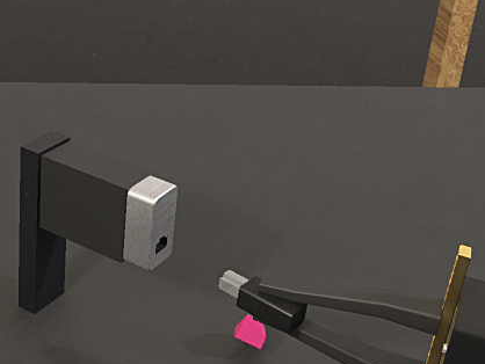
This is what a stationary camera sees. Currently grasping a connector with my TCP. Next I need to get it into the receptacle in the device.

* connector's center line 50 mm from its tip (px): (297, 318)
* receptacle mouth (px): (161, 245)
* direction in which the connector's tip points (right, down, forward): [-0.78, -0.34, 0.53]
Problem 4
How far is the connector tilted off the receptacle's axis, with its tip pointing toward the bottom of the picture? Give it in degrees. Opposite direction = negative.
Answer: -5
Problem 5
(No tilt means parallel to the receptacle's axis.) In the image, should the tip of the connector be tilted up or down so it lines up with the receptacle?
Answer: down
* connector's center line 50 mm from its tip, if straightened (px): (303, 312)
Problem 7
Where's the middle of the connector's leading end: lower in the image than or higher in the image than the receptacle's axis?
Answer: lower
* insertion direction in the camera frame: [-0.85, -0.28, 0.45]
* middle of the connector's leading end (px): (224, 279)
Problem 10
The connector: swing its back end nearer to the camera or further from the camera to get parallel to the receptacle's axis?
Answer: further
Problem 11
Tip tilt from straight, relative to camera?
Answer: 4° away from the camera.
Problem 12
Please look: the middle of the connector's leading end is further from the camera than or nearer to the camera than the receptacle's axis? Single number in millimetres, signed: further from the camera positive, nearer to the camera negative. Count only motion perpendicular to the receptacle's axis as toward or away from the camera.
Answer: +5
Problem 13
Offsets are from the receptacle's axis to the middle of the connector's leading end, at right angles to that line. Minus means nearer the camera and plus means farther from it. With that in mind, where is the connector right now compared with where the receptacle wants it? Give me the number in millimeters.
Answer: +5 mm
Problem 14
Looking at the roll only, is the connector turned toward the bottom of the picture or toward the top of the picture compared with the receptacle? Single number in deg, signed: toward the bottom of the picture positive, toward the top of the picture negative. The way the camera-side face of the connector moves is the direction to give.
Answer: -2
